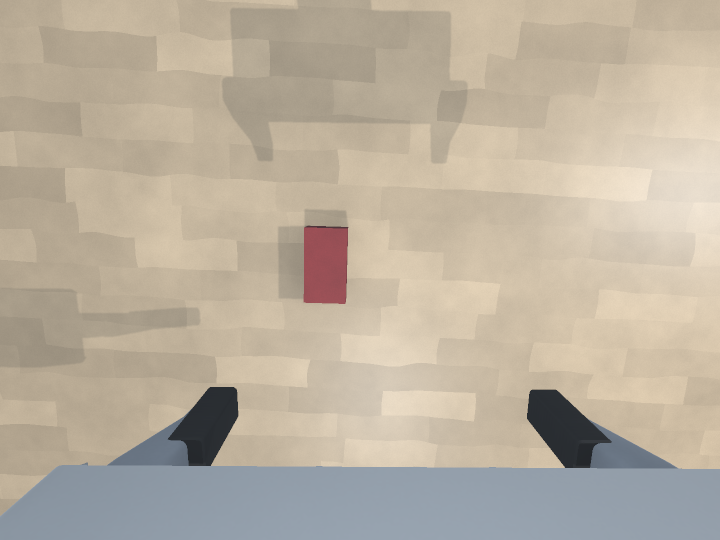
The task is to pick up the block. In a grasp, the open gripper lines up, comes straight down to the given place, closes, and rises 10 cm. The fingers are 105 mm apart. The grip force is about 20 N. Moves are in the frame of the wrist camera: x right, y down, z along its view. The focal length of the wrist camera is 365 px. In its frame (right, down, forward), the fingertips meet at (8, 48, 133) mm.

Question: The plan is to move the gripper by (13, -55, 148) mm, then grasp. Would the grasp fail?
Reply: Yes

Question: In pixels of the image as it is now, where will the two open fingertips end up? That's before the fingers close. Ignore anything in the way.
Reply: (318, 260) and (455, 262)

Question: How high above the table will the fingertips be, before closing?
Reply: 5 mm

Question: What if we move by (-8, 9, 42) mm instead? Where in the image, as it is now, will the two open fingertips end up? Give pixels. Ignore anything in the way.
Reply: (249, 389) and (469, 391)

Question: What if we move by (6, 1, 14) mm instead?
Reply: (266, 392) and (527, 394)

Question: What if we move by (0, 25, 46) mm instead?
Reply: (269, 420) and (484, 421)

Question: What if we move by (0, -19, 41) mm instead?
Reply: (267, 330) and (487, 332)

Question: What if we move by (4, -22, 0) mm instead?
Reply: (248, 341) and (537, 344)

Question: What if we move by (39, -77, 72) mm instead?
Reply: (350, 217) and (537, 219)

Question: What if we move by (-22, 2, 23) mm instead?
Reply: (205, 387) and (452, 389)

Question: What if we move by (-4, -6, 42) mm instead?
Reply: (258, 358) and (477, 360)
